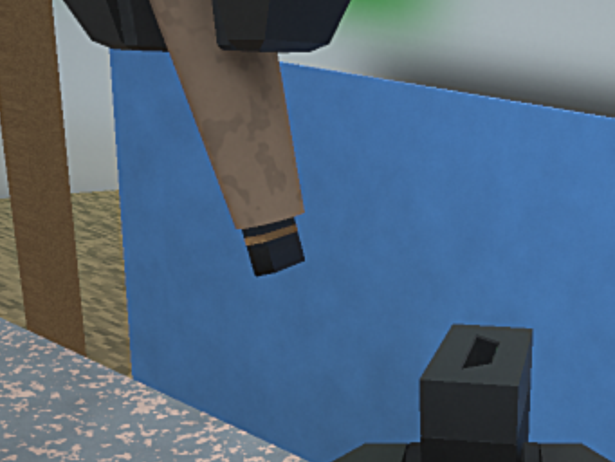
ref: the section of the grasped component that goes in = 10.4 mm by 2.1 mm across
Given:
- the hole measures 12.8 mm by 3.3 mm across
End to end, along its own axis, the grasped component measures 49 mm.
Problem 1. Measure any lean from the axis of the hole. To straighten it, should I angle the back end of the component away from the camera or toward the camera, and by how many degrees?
Toward the camera, 4 degrees
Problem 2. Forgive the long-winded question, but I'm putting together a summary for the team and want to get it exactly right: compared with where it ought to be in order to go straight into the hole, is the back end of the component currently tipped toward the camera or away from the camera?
Away
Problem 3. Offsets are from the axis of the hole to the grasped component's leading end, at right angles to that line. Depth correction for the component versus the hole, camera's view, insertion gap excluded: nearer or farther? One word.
nearer
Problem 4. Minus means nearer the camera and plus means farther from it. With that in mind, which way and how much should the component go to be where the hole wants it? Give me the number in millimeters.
-12 mm
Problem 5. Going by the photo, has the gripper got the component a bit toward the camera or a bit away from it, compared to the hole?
A bit away from the camera, 12 mm.
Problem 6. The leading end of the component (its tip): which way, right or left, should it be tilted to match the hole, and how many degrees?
Left, 10°
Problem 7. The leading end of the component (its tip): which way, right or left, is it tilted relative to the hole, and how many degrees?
Right, 10°
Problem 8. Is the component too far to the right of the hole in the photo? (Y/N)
N
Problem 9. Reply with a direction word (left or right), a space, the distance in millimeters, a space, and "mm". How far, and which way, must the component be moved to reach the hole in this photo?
right 26 mm
